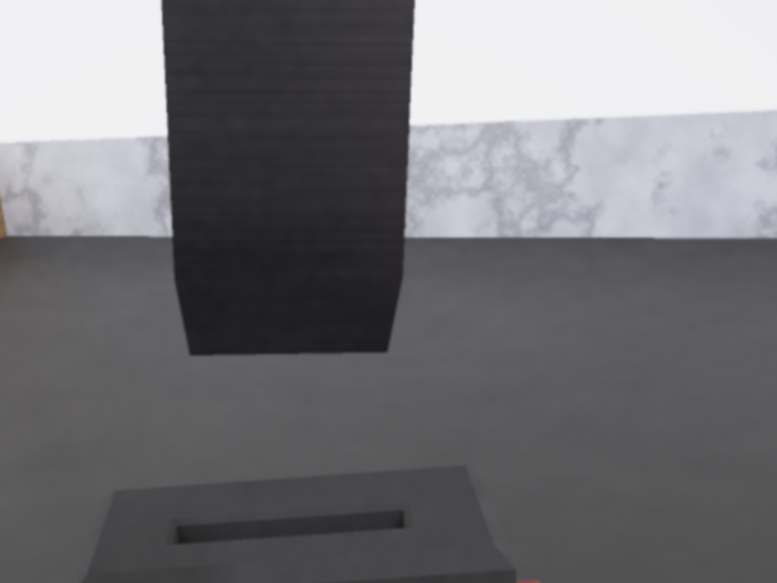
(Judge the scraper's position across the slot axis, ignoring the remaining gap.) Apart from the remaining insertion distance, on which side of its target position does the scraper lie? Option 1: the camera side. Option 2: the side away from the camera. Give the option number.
1
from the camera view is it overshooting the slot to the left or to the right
to the right
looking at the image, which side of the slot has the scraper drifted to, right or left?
right
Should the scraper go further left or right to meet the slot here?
left
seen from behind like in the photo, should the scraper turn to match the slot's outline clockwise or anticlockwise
clockwise
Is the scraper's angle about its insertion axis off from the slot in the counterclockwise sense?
Yes.
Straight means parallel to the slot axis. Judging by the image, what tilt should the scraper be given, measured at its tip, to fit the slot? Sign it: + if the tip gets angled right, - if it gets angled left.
4°
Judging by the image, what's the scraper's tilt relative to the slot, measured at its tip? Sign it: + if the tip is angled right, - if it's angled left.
-4°
